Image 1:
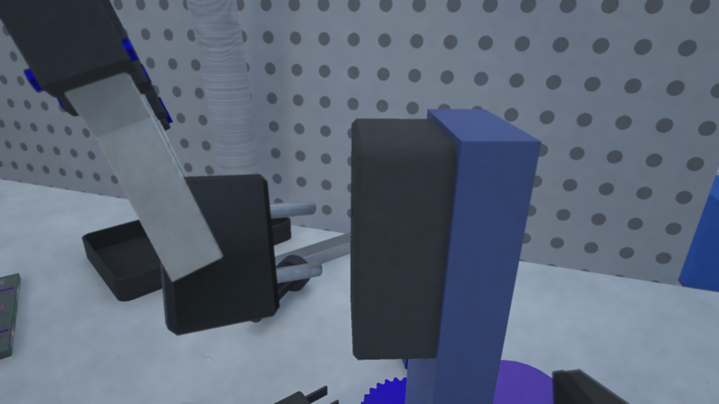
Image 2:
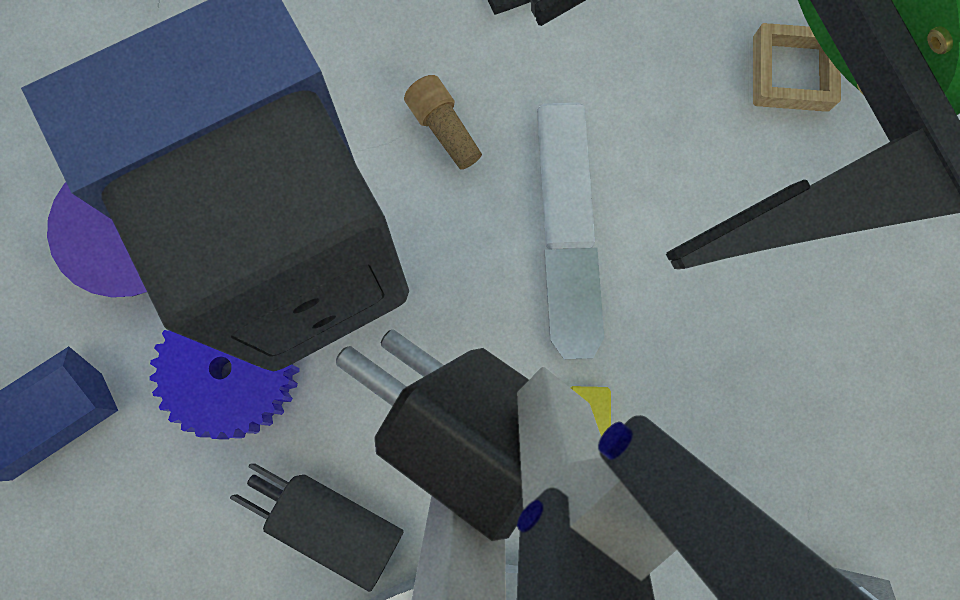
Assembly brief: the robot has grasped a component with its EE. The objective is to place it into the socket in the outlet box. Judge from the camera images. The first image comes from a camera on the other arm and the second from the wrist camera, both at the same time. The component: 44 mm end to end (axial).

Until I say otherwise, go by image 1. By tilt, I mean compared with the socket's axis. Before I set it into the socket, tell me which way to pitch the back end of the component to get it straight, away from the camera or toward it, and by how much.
Away from the camera by 25°

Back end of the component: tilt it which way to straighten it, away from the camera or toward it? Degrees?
Away from the camera, 25°

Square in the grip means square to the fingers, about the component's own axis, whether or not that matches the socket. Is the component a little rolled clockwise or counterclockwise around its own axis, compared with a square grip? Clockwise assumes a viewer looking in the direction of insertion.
Counterclockwise

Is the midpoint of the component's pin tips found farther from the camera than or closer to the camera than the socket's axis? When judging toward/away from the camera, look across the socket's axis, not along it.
Closer

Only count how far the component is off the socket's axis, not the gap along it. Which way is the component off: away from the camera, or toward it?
toward

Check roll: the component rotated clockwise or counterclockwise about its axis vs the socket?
Counterclockwise
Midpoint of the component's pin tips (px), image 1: (317, 238)
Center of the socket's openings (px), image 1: (352, 239)
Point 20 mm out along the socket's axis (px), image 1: (290, 239)
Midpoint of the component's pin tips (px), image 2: (365, 345)
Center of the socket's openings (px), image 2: (315, 314)
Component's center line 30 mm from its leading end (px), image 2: (488, 434)
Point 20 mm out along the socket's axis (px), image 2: (361, 401)
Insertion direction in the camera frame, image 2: [-0.49, -0.86, 0.16]
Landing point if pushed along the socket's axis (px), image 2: (339, 296)
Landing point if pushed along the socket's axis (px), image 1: (352, 237)
